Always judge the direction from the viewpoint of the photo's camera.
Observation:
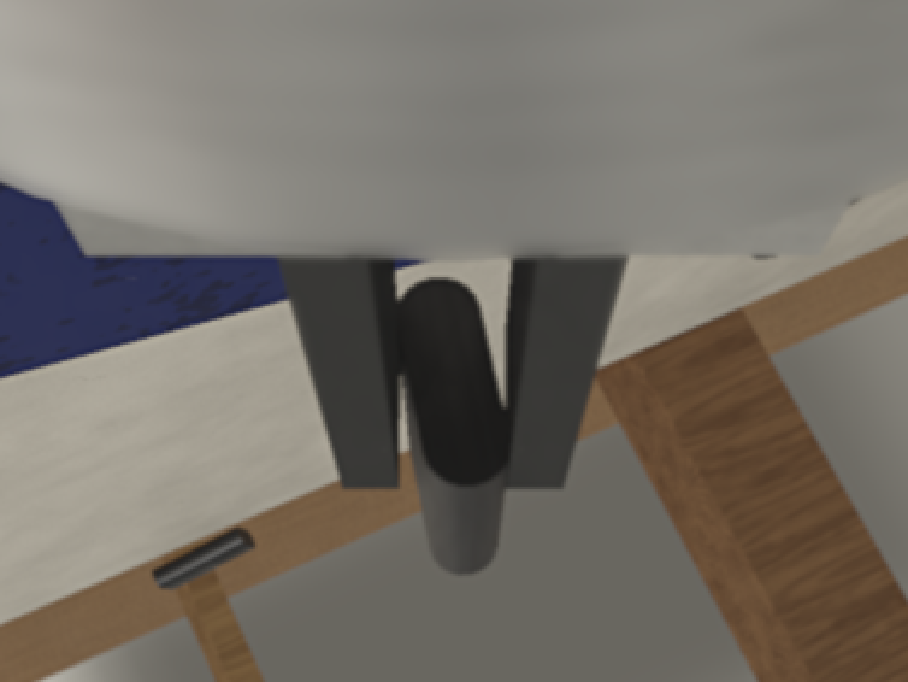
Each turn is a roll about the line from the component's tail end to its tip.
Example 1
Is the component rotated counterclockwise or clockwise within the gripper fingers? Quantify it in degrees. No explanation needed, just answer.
11° counterclockwise
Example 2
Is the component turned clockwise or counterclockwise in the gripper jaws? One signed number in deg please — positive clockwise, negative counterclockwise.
-11
